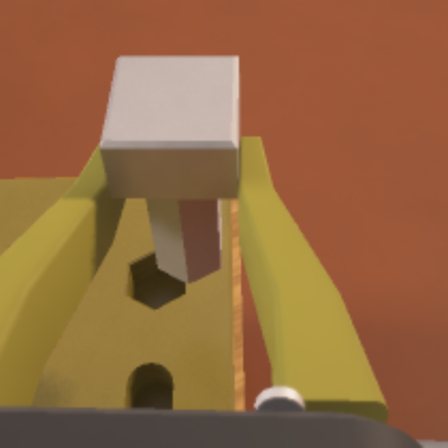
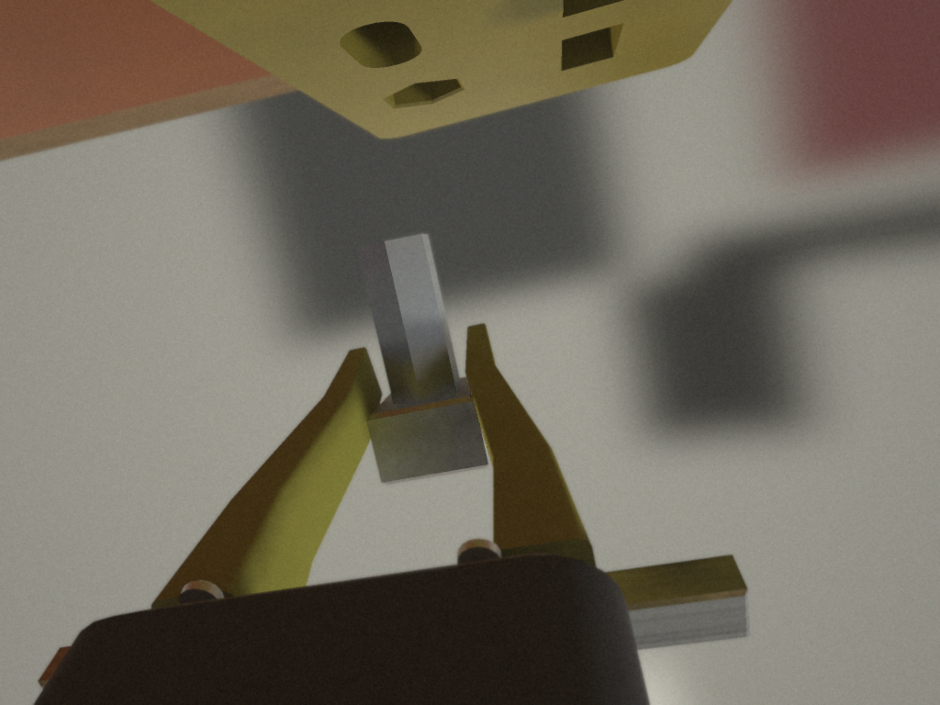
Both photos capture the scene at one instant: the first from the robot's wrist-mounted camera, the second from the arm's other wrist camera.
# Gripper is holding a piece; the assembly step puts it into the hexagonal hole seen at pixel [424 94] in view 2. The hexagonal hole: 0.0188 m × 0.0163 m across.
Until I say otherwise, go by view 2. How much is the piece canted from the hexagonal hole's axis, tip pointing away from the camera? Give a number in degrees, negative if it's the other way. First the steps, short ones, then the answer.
Tip at (393, 241)
50 mm back along its center line: (442, 456)
If it were straight, that would be at (442, 457)
The difference has a component of 0.9 px away from the camera
At about 1.27 px/mm, that's 0.9 / 1.27 = 0.7 mm
Its rear end leans asin(0.7 / 50) = 1° that way, so its tip points toward the camera
Final answer: -1
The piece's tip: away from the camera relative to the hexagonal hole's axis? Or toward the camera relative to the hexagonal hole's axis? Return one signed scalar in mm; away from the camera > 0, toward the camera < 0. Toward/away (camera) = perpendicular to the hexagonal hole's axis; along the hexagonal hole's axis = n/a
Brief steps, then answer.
View 2: tip at (393, 241), hexagonal hole at (424, 94)
View 1: tip at (190, 252), hexagonal hole at (156, 278)
Let g be the gap along the axis, d the offset away from view 2's camera, and s the offset to the right in view 2
s ≈ -14.0 mm
In view 2 it looks 27.8 mm out along the axis: 0.97 g + 0.26 d + 0.01 s = 27.8
In view 1 it looks 4.0 mm out along the axis: 0.52 g + 0.78 d + 0.35 s = 4.0
Solving: g = 31.3 mm, d = -9.5 mm
Final answer: -9.5
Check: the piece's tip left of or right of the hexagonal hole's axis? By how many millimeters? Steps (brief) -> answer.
Tip at (393, 241), hexagonal hole at (424, 94)
Gap along the axis ≈ 31.5 mm
Pushed straight in, it lands at (360, 95)
Its miss has a component of 63.3 px left
Scale that way ≈ 4.51 px/mm
Offset = 63.3 / 4.51 = 14.0 mm
Final answer: Left, 14.0 mm
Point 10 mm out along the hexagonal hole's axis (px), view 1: (152, 259)
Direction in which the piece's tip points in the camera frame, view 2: [-0.21, -0.97, -0.13]
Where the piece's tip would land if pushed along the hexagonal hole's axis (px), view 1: (198, 317)
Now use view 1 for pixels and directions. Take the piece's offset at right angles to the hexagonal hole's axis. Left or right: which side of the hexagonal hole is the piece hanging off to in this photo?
right
